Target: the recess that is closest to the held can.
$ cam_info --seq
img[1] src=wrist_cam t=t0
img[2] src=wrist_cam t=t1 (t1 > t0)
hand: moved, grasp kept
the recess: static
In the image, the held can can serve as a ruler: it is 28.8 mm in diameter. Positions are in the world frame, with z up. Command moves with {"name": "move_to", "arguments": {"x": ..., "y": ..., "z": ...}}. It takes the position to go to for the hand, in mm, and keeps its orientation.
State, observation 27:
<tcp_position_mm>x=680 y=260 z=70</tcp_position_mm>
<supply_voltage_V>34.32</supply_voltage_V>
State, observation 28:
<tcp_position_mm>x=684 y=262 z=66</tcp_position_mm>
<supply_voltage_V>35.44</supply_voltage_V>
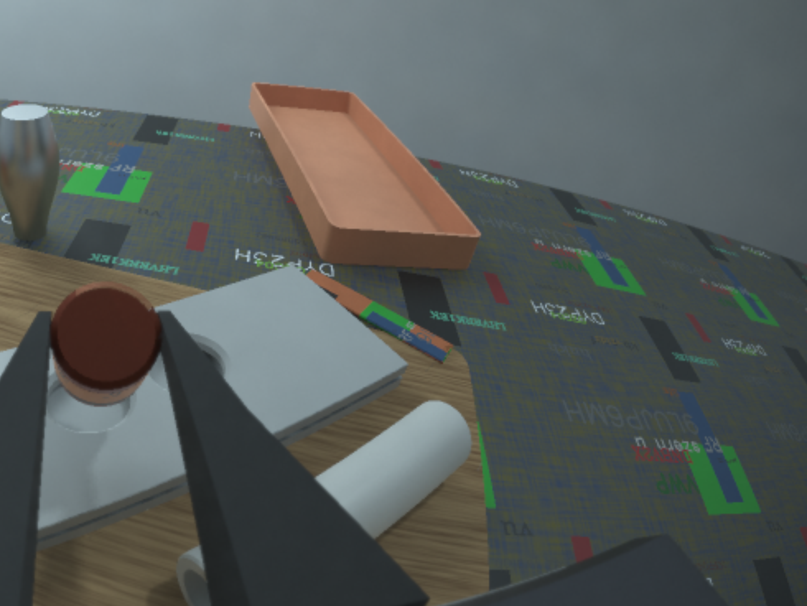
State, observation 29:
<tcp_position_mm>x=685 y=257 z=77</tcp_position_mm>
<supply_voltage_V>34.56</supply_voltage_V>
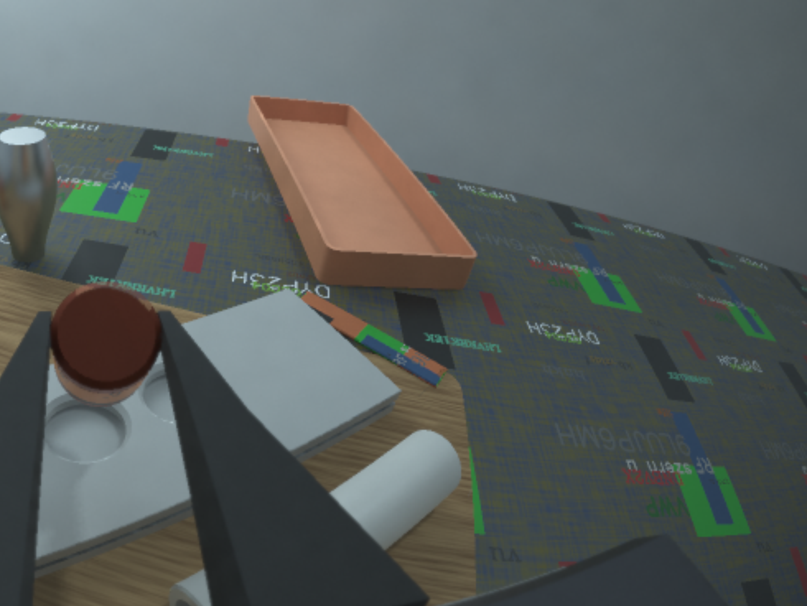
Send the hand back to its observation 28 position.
{"name": "move_to", "arguments": {"x": 684, "y": 262, "z": 66}}
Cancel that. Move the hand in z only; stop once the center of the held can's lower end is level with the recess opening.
{"name": "move_to", "arguments": {"x": 685, "y": 257, "z": 39}}
